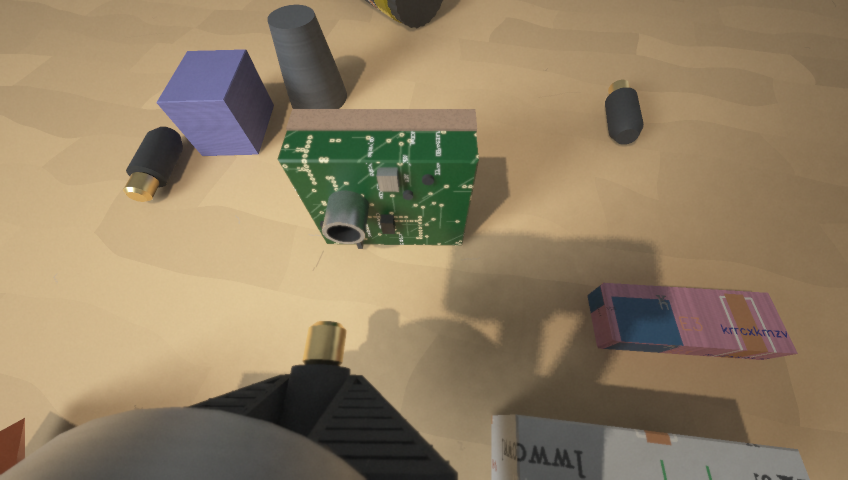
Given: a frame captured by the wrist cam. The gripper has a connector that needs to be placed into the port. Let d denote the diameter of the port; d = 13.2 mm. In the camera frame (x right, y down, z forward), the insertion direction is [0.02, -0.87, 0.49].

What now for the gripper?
It's lined up and straight, so push it straight in.
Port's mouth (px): (343, 233)
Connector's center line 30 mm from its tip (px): (312, 427)
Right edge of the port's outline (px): (360, 236)
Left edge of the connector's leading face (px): (315, 323)
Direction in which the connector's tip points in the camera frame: [0.01, -0.87, 0.49]

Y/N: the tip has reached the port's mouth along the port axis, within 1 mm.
No
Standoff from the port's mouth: 35.6 mm
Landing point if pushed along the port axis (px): (343, 233)
